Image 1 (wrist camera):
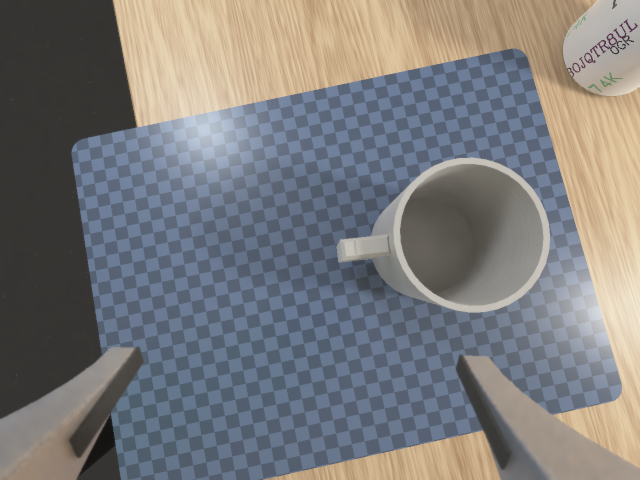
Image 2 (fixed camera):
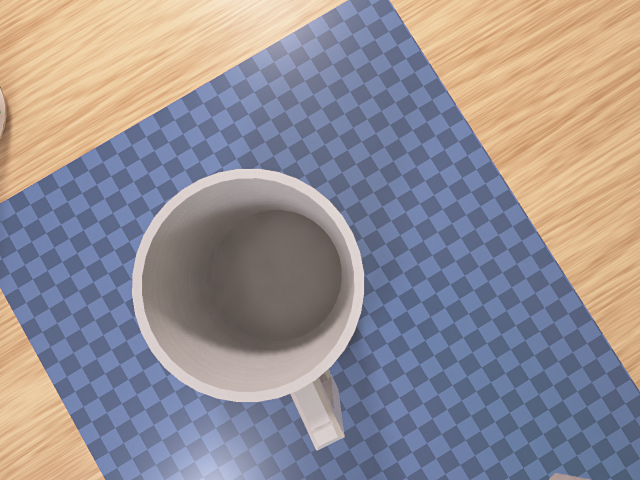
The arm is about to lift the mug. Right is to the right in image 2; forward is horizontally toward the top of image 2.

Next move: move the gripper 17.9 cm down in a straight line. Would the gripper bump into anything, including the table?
Yes
